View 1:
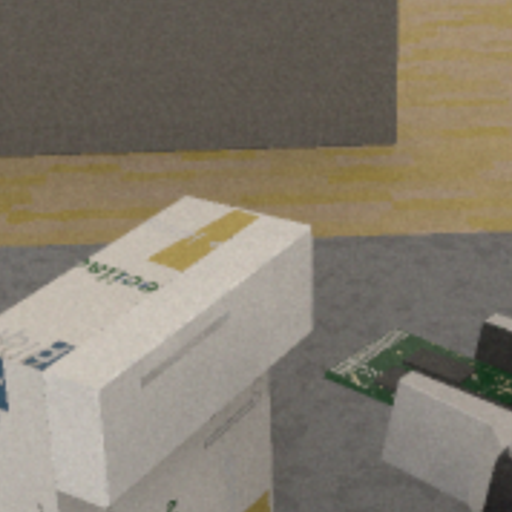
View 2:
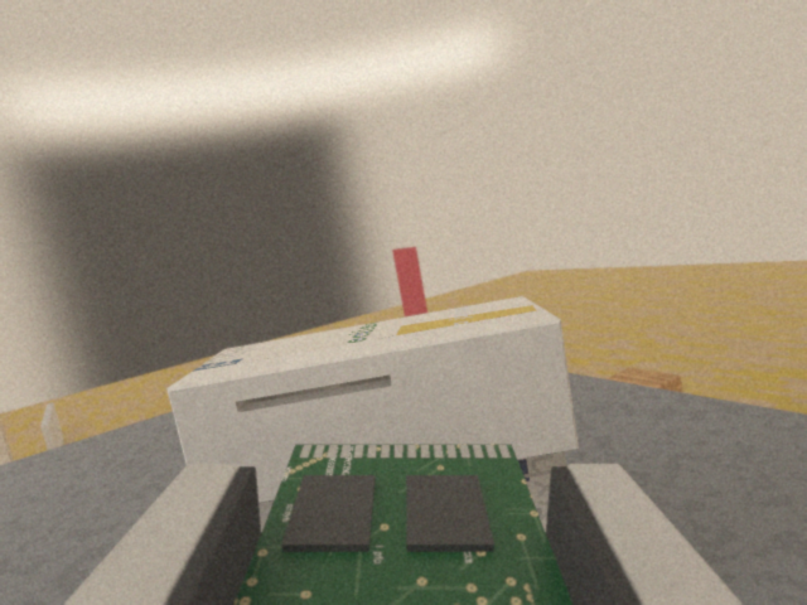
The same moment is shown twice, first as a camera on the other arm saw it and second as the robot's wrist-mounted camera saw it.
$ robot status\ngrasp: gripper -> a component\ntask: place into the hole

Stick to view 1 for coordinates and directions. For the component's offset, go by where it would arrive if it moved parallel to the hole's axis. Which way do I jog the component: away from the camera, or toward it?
toward
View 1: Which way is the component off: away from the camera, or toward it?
away
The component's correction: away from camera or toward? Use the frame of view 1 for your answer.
Toward the camera.
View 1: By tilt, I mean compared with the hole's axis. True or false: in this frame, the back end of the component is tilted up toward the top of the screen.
False
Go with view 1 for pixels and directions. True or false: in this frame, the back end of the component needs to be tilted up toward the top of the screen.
True
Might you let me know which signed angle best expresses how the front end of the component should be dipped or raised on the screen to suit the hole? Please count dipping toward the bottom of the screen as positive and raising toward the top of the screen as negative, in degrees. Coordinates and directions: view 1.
+6°
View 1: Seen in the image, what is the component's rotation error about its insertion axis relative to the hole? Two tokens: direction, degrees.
clockwise 10
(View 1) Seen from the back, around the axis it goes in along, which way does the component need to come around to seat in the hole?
Counterclockwise
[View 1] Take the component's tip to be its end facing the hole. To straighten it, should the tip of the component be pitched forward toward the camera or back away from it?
The tip should be pitched back away from the camera.
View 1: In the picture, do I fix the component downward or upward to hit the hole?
Fix it downward in the picture.
